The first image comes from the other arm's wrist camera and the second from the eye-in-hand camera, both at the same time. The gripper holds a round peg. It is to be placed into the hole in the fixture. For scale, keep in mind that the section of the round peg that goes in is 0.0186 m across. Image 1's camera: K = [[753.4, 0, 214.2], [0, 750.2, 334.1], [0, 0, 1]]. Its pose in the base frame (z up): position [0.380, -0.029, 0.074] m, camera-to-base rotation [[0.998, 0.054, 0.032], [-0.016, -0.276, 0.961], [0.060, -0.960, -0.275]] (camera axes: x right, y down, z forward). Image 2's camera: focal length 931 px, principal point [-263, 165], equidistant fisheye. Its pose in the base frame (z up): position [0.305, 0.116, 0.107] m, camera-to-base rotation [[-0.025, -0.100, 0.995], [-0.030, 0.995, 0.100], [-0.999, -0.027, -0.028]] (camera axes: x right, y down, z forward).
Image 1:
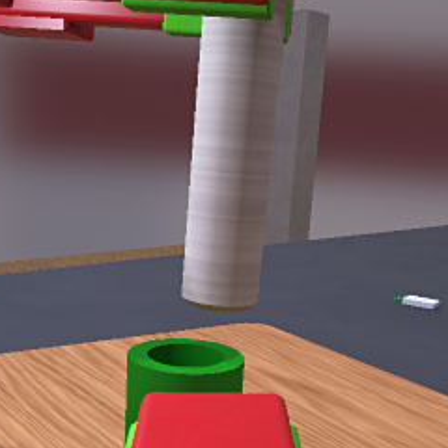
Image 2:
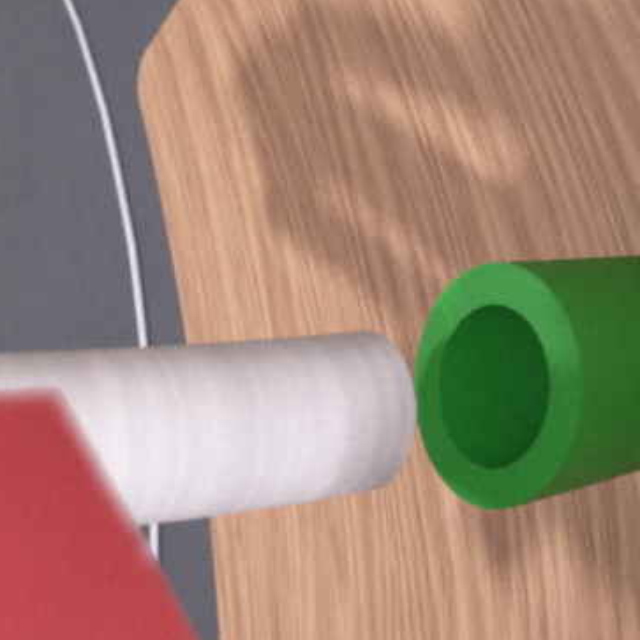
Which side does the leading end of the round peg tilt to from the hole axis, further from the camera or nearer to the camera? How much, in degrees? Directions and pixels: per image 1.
1° nearer
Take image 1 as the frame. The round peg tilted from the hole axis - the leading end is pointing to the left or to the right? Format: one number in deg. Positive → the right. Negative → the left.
-1
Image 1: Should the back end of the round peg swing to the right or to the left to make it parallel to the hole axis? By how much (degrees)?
1° left
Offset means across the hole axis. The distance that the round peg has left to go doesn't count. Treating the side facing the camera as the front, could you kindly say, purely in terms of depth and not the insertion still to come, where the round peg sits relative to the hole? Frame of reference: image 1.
Behind it
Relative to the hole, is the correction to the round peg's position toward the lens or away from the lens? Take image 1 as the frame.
Toward the lens
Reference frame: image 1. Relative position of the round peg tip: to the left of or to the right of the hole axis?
Right
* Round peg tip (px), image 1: [218, 305]
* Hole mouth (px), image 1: [186, 355]
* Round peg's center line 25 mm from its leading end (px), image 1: [227, 203]
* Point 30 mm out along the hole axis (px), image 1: [192, 233]
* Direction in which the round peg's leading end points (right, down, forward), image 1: [-0.08, 0.96, 0.25]
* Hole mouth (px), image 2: [491, 386]
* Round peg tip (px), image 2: [378, 409]
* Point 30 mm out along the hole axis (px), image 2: [300, 410]
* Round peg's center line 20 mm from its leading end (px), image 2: [240, 426]
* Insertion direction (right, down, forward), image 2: [1.00, 0.03, 0.03]
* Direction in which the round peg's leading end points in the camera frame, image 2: [1.00, 0.01, 0.00]
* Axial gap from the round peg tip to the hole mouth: 12 mm
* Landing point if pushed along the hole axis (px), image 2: [446, 400]
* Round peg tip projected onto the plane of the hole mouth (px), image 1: [215, 351]
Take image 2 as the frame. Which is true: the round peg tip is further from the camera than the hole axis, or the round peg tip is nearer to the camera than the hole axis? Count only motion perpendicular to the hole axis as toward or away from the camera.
Further
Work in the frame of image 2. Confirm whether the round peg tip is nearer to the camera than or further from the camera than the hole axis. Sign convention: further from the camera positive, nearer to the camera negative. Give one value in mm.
8
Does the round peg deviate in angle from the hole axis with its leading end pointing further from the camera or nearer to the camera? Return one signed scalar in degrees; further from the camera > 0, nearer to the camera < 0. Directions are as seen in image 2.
-2
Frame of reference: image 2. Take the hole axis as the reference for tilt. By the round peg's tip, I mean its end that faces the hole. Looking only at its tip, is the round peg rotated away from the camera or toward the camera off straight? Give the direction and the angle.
Toward the camera, 2°
